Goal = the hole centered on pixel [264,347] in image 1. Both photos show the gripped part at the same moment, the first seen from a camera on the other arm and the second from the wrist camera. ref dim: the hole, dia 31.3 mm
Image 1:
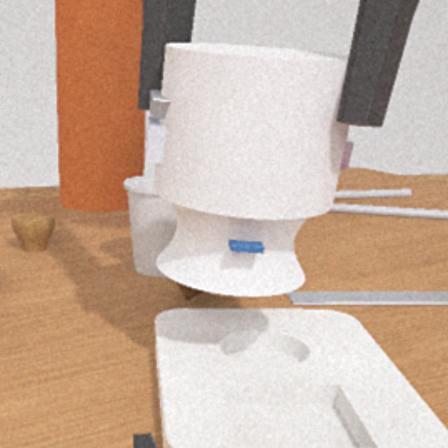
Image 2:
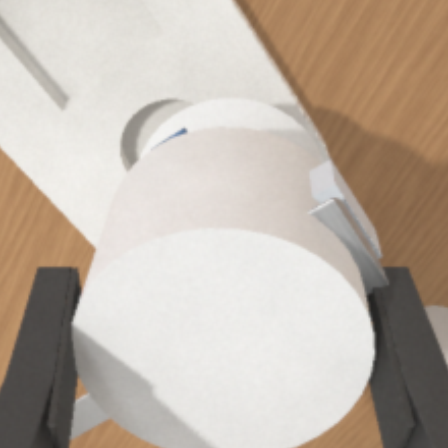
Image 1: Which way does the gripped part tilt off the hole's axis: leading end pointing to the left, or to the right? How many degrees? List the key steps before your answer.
Leading end at [226, 287]
50 mm back along its center line: [249, 139]
If it were straight, that would be at [238, 138]
The difference has a component of 11.5 px to the right
At about 3.2 px/mm, that's 11.5 / 3.2 = 3.6 mm
Its back end leans asin(3.6 / 50) = 4° that way, so its leading end points to the left
Answer: Left, 4°

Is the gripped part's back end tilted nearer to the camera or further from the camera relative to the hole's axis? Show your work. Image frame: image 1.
If it were straight, the gripped part would be seen about 71° from end-on
It's seen about 69° from end-on
Its back end leans 71 - 69 = 2° nearer to the camera, so its leading end points further from the camera
Answer: Nearer

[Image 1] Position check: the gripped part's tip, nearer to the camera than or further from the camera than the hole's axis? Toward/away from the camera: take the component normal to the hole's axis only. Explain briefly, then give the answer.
Image 1: leading end at [226, 287], hole at [264, 347]
Image 2: leading end at [230, 179], hole at [172, 150]
Let g be the gap along the axis, d the offset away from image 1's camera, and s the offset to the right in image 1
s ≈ -14.8 mm
In image 1 it looks 19.9 mm out along the axis: 0.92 g + 0.4 d + 0.01 s = 19.9
In image 2 it looks 7.2 mm out along the axis: 0.42 g + 0.81 d + 0.42 s = 7.2
Solving: g = 18.8 mm, d = 6.8 mm
Answer: Further
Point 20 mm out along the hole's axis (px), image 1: [269, 293]
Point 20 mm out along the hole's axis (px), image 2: [171, 181]
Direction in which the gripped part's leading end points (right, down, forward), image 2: [0.08, -0.62, 0.78]
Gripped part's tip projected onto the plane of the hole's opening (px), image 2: [227, 149]
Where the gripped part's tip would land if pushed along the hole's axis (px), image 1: [222, 336]
